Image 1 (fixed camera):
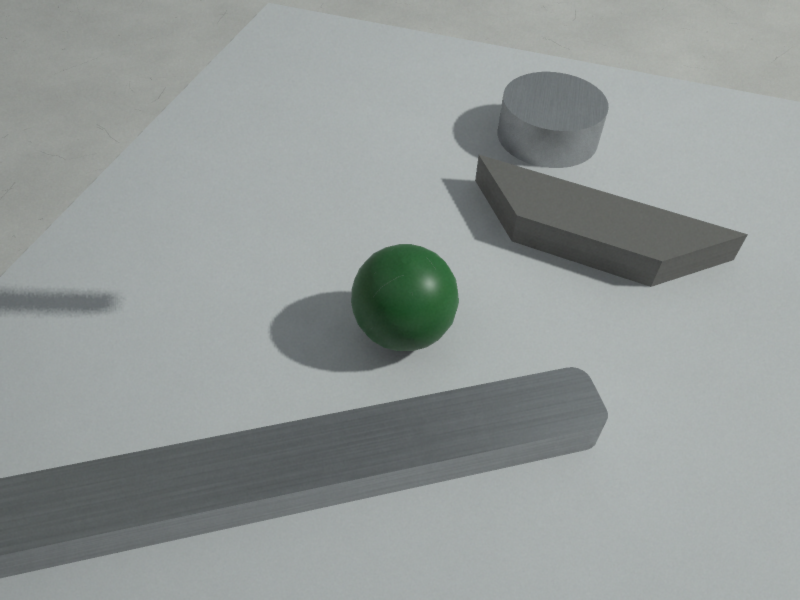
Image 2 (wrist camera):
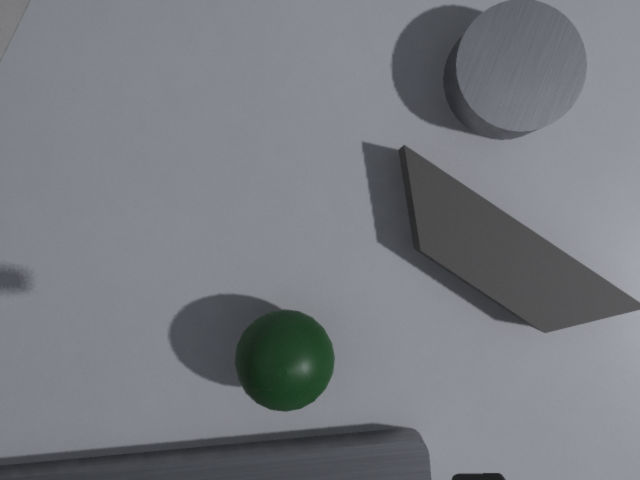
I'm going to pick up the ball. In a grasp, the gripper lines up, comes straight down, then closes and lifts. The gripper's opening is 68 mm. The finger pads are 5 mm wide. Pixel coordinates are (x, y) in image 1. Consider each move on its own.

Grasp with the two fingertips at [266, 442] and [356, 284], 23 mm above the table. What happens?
A finger hits the ball on the way in.

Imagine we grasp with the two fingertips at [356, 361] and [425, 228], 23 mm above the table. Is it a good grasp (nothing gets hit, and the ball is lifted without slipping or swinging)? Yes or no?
Yes

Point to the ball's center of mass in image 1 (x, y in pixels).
[404, 297]

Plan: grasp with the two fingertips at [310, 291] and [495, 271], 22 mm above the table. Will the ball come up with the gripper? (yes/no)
yes
